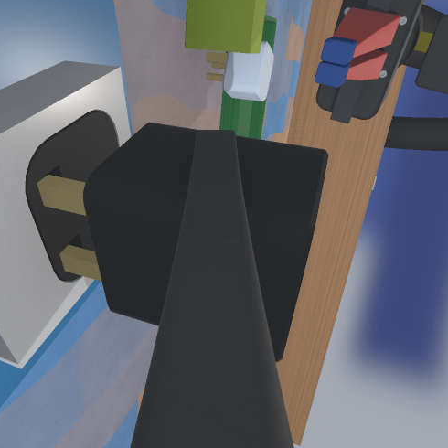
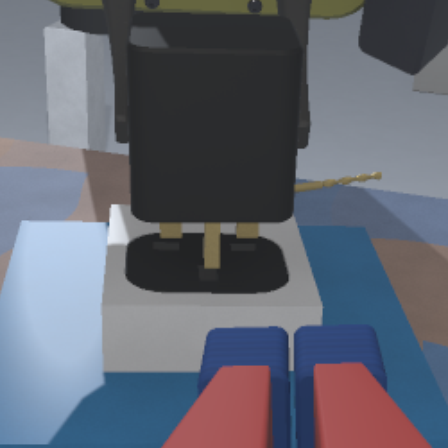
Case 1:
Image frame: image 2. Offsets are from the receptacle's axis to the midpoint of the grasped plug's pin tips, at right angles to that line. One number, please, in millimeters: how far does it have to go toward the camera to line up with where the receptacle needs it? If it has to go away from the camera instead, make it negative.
+5.5 mm
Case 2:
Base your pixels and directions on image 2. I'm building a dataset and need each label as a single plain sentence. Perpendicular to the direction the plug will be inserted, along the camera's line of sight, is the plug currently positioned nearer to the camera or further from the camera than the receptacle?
It is positioned further from the camera.
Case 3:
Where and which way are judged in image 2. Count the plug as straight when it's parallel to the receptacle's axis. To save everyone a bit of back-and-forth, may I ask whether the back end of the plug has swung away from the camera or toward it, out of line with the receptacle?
Toward
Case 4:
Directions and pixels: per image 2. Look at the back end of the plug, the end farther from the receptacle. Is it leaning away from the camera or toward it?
Toward it
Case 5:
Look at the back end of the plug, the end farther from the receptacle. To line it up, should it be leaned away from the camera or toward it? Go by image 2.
Away
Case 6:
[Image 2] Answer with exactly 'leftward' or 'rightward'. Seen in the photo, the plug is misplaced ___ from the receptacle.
rightward
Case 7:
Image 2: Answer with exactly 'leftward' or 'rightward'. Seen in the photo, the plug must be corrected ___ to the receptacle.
leftward
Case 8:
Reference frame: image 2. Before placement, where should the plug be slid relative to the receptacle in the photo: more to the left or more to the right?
It should be slid more to the left.
